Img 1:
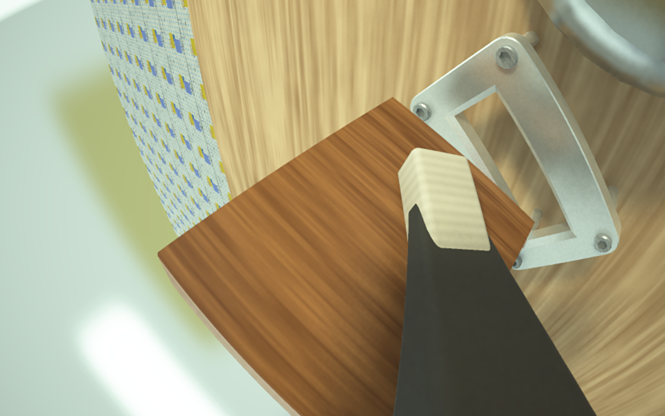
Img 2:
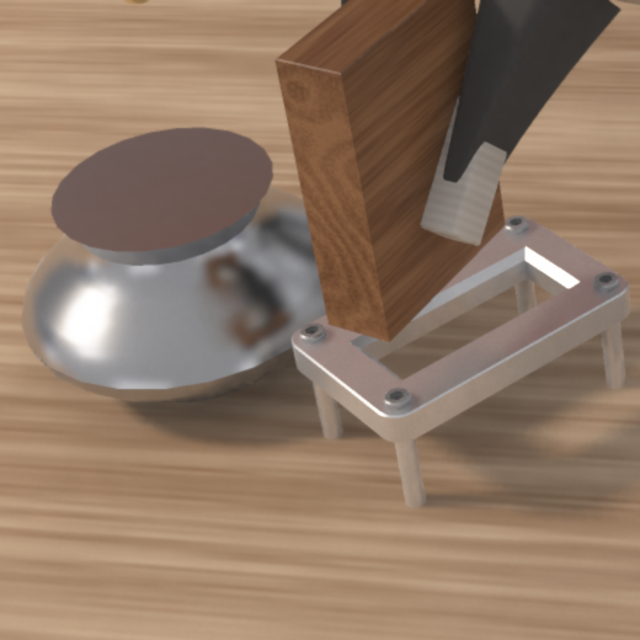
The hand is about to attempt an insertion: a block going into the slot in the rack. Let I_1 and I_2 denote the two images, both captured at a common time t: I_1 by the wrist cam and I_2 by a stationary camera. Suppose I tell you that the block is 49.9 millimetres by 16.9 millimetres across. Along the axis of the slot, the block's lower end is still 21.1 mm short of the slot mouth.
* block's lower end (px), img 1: (450, 175)
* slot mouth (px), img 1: (513, 175)
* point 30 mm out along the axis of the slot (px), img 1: (476, 231)
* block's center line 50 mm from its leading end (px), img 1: (327, 301)
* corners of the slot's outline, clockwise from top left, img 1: (451, 118), (493, 93), (569, 233), (525, 243)
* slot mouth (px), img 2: (465, 311)
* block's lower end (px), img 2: (419, 274)
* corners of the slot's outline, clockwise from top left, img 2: (360, 341), (524, 253), (568, 282), (402, 373)
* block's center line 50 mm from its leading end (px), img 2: (388, 90)
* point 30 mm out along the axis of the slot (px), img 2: (449, 209)
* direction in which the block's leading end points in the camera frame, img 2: [0.10, 0.79, 0.60]
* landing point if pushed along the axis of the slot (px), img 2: (431, 346)
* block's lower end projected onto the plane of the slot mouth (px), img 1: (479, 143)

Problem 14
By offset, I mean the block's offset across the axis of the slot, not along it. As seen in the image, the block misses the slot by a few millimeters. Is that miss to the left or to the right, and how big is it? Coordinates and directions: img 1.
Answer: To the left, 15.0 mm

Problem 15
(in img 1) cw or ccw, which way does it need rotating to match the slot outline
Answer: cw

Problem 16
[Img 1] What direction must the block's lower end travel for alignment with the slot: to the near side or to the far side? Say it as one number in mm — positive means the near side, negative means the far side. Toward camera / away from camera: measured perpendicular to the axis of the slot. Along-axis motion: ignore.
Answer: -1.3

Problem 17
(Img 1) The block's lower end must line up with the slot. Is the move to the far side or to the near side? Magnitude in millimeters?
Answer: far side, 1.3 mm

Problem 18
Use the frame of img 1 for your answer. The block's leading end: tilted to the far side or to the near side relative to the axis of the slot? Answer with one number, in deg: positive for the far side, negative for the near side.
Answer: 0
